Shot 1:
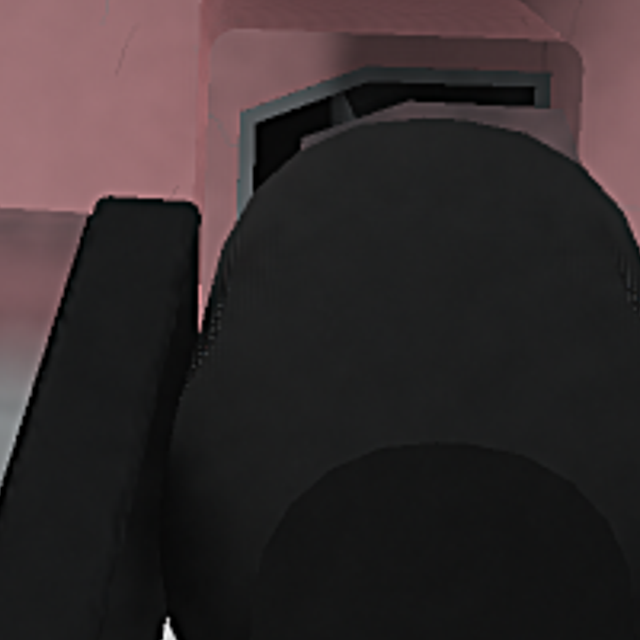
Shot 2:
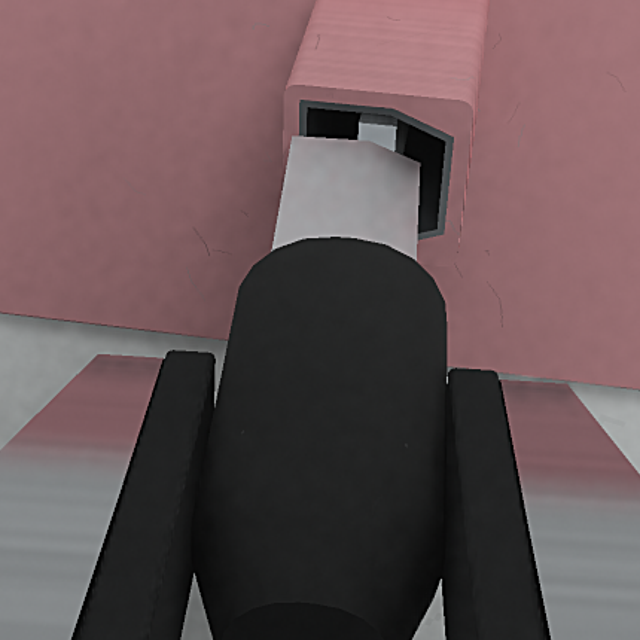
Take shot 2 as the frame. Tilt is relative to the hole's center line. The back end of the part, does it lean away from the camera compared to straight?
No
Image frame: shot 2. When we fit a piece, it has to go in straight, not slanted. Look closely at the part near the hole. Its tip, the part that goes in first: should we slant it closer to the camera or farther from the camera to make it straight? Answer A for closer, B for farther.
A
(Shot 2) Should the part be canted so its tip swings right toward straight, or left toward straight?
Right
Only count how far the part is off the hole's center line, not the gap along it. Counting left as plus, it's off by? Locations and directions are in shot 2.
1 mm
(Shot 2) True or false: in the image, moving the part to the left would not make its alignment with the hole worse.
False
